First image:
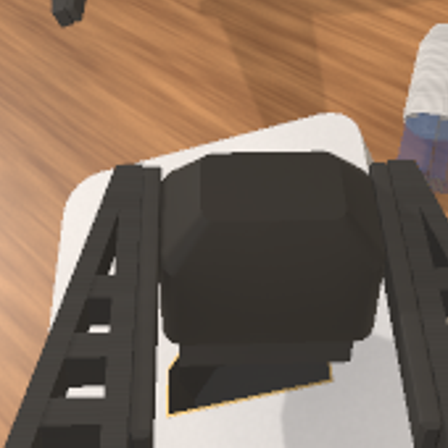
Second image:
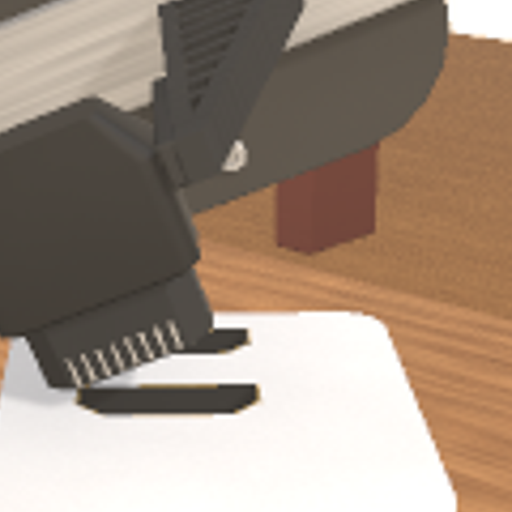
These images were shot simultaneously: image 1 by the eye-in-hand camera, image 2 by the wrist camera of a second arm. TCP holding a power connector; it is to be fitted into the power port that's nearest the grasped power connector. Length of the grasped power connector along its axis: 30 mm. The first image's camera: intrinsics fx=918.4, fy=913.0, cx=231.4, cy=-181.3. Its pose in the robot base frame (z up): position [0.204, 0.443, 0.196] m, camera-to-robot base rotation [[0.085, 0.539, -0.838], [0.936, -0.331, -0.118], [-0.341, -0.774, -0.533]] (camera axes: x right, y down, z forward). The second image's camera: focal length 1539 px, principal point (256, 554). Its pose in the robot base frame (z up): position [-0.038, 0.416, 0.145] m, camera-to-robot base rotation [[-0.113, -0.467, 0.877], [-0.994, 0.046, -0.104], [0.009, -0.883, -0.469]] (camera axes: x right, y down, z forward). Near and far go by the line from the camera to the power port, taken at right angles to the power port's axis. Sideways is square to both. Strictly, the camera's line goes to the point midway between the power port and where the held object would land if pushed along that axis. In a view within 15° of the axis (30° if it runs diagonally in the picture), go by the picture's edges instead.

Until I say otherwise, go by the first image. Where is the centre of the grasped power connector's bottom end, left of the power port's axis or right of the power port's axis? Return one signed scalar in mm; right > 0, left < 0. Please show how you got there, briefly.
Leading end at (263, 331), power port at (246, 360)
Gap along the axis ≈ 5.9 mm
Pushed straight in, it lands at (277, 352)
Its miss has a component of 29.9 px right
Scale that way ≈ 7.84 px/mm
Offset = 29.9 / 7.84 = 3.8 mm
So: 3.8

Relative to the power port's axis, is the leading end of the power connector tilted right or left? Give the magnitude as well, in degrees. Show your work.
Leading end at (263, 331)
20 mm back along its center line: (268, 237)
If it were straight, that would be at (208, 252)
The difference has a component of 57.1 px right
At about 8.68 px/mm, that's 57.1 / 8.68 = 6.6 mm
Its rear end leans asin(6.6 / 20) = 19° that way, so its leading end points left
So: Left, 19°
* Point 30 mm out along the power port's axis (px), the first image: (161, 243)
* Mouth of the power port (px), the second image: (168, 399)
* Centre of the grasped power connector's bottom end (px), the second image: (131, 356)
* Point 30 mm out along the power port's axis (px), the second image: (163, 157)
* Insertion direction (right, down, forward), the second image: [-0.01, 0.88, 0.47]
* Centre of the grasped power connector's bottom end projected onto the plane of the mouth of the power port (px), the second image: (133, 400)
